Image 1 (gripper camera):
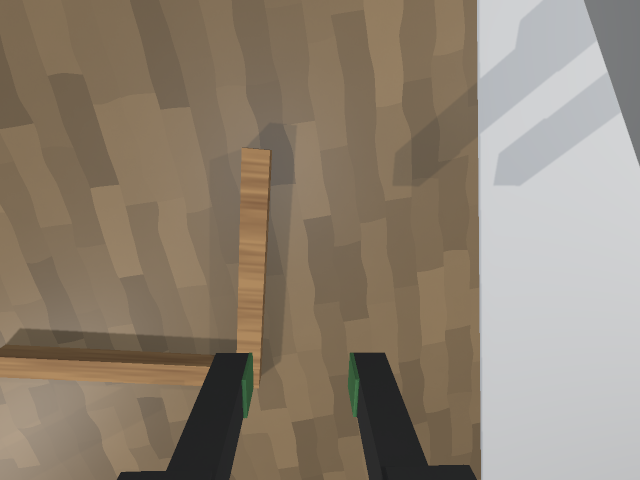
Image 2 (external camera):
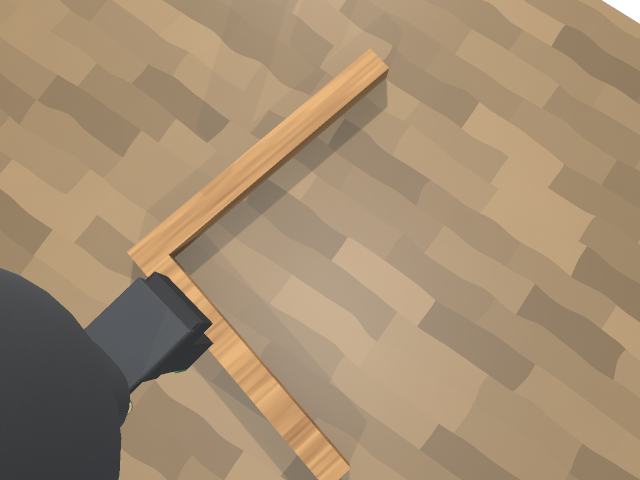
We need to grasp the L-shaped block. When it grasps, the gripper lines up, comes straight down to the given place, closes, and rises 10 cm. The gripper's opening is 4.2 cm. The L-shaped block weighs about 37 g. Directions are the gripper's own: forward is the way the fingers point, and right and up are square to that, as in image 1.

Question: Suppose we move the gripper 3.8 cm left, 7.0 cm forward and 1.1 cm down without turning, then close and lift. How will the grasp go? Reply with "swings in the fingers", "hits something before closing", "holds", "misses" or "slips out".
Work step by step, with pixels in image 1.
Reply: Open fingertips: (209, 314) and (275, 314)
Their height above the table: 0.6 cm
Way in: clear.
The fingers overlap it by 0.6 cm from their tips.
Width at the pads: 1.6 cm
Once gripped, the pads press on it head-on.
Weight: about 37 g
Center of mass: (185, 322), 4.3 cm horizontally from the middle of where it's gripped
The pads can hold that.
Answer: holds
